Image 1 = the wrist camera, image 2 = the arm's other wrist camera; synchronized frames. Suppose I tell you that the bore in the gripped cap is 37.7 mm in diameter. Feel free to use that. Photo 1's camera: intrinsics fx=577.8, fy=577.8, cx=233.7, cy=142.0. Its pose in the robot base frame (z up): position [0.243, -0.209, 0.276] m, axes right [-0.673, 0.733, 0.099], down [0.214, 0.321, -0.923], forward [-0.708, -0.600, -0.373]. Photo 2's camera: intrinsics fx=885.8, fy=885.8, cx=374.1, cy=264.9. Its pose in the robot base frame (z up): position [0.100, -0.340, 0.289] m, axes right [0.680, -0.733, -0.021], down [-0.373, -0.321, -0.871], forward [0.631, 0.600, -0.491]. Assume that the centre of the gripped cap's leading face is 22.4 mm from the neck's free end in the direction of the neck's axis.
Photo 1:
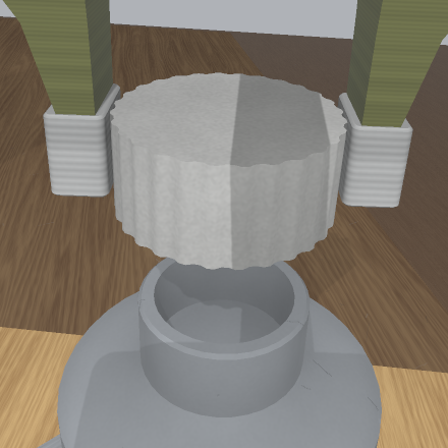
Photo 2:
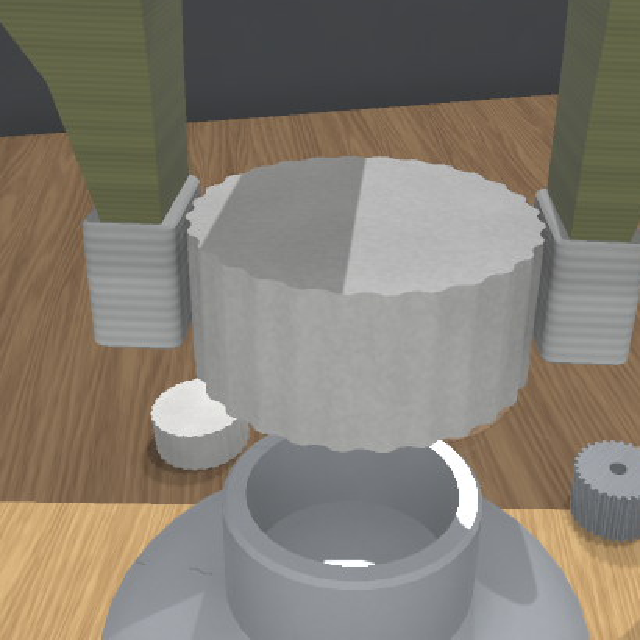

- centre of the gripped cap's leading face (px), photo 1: (225, 201)
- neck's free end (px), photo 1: (224, 291)
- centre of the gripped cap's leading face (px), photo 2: (362, 349)
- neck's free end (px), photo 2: (353, 487)
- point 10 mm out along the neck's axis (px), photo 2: (355, 428)
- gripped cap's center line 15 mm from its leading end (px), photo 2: (365, 243)
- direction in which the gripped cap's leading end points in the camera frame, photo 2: [-0.03, 0.90, 0.43]
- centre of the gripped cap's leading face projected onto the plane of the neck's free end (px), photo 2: (357, 487)
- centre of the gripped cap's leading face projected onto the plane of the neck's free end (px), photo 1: (221, 291)
